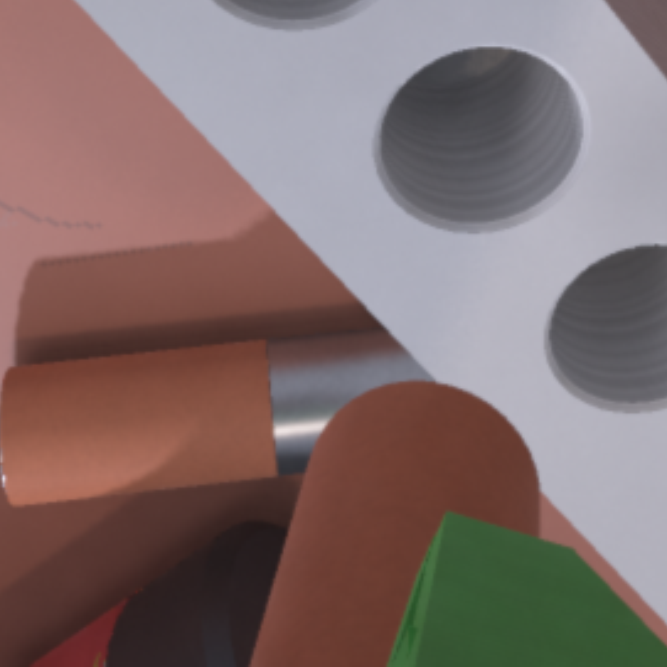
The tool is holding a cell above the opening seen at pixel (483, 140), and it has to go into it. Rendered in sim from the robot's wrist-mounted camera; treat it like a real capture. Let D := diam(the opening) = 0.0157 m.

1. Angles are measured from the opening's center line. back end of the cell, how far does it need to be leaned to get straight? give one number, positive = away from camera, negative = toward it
+17°
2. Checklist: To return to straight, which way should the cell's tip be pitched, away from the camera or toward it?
The tip should be pitched 17° toward the camera.
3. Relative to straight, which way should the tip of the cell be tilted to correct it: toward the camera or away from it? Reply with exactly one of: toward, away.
toward
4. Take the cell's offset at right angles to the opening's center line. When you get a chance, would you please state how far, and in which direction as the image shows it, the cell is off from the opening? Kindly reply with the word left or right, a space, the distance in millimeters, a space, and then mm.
left 9 mm
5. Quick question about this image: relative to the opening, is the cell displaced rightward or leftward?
It's displaced leftward.
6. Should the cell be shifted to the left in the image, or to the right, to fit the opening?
It should be shifted to the right.
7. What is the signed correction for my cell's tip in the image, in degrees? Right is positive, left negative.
-9°
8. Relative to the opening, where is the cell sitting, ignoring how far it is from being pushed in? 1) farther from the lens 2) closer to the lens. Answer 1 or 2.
1
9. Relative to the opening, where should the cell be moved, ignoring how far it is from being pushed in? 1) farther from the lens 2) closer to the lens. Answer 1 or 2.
2
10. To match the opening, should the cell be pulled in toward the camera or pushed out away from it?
Pulled in
